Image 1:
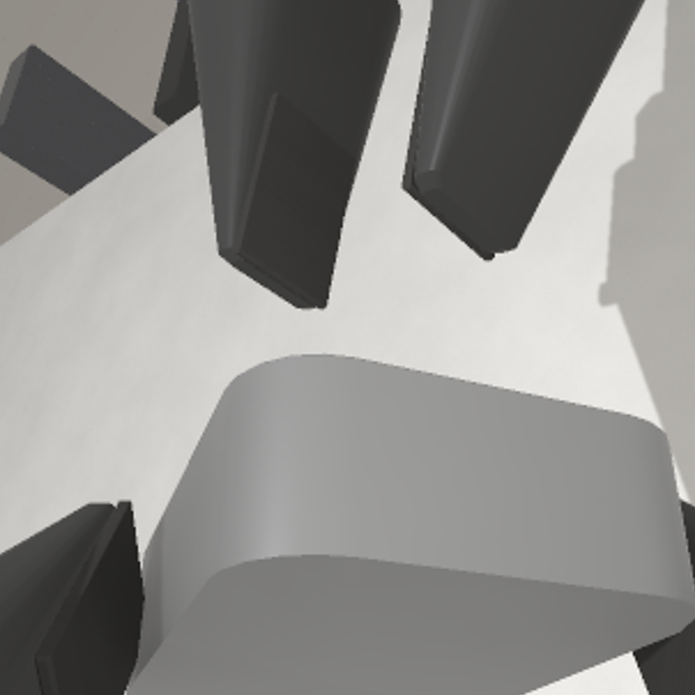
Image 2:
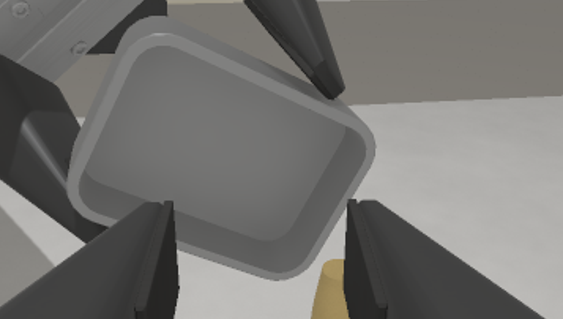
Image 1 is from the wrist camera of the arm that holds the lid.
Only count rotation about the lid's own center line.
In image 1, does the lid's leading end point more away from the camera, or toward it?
away

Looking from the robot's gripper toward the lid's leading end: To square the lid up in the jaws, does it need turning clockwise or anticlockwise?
anticlockwise

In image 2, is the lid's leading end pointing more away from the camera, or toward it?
toward
